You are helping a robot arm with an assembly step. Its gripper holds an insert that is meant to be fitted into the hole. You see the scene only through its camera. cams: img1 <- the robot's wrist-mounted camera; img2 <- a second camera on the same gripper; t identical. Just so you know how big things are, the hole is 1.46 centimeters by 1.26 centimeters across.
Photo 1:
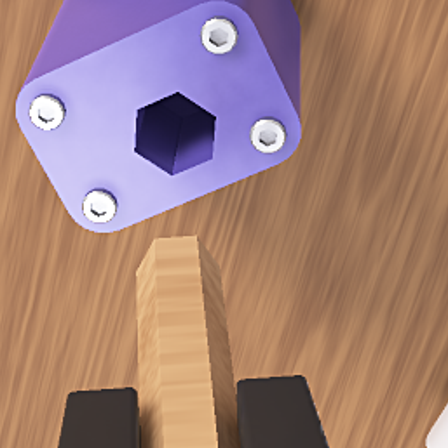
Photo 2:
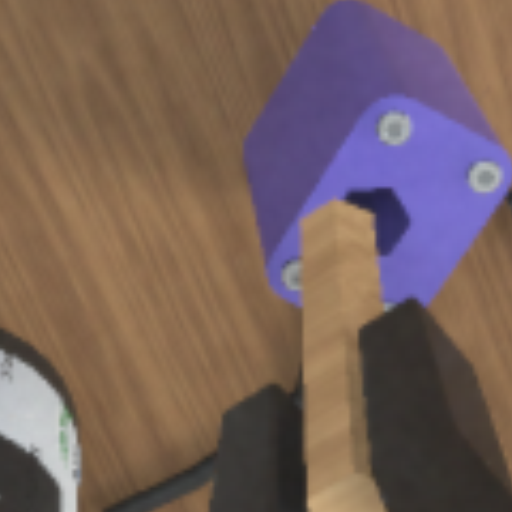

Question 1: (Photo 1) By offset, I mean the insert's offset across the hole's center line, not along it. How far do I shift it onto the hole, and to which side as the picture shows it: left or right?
4.1 mm to the left
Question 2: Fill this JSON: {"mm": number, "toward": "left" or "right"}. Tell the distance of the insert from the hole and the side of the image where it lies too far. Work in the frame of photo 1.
{"mm": 4.1, "toward": "right"}
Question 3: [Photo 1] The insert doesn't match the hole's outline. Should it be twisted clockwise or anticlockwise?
anticlockwise
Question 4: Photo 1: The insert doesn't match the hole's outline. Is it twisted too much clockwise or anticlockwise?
clockwise
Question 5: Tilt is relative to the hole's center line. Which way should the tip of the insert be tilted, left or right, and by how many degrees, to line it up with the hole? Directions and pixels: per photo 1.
Right, 6 degrees
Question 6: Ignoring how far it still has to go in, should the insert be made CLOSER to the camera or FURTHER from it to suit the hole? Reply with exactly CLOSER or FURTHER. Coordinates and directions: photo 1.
CLOSER
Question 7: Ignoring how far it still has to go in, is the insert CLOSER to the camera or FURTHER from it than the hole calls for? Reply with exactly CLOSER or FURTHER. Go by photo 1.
FURTHER
